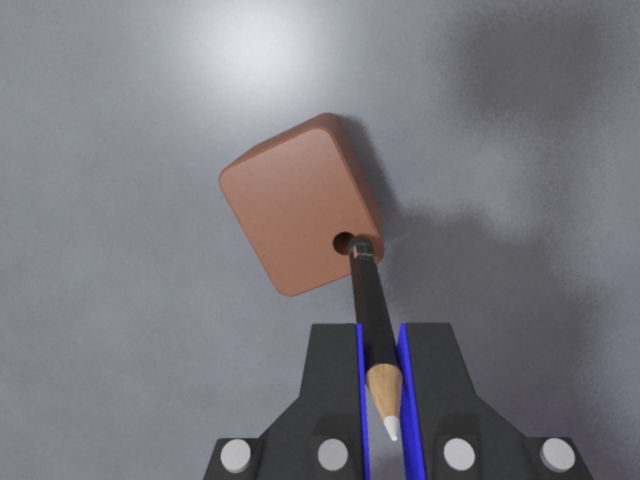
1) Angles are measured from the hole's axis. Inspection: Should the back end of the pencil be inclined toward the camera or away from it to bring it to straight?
The back end should be inclined 2° away from the camera.
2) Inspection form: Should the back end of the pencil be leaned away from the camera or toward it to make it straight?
The back end should be leaned 2° away from the camera.
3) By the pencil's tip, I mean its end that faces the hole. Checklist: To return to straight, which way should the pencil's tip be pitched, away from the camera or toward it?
The tip should be pitched 2° toward the camera.
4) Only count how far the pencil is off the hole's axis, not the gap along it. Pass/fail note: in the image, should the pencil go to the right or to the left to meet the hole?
To the left
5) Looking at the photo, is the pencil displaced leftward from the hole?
No
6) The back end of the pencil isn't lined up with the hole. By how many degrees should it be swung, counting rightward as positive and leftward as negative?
-4°
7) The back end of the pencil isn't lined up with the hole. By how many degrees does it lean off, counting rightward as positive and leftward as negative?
+4°
